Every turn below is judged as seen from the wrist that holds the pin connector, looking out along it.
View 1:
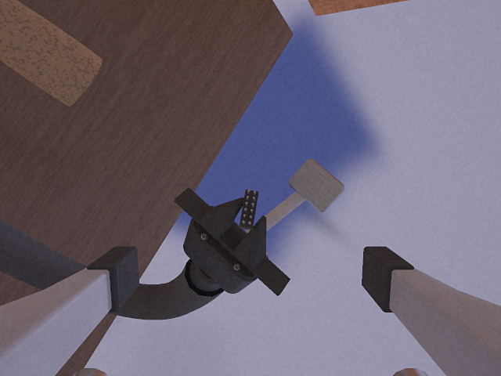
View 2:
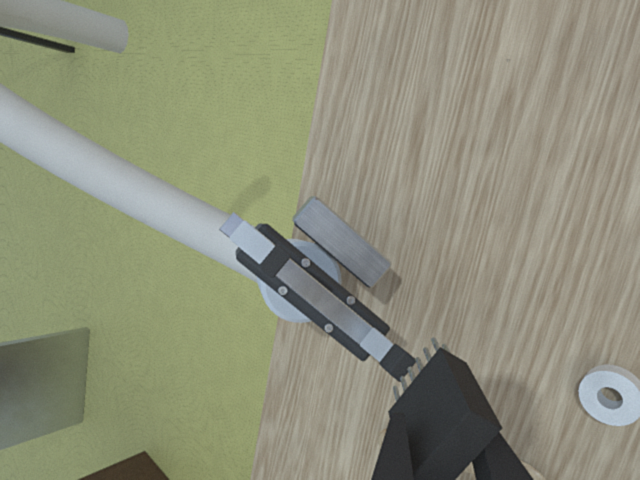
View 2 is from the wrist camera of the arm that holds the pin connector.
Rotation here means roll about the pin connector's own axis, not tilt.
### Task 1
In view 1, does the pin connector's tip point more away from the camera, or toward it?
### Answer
Toward
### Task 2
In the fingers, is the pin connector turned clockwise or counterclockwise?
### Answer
Clockwise
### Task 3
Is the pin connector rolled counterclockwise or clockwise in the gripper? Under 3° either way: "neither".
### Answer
Clockwise
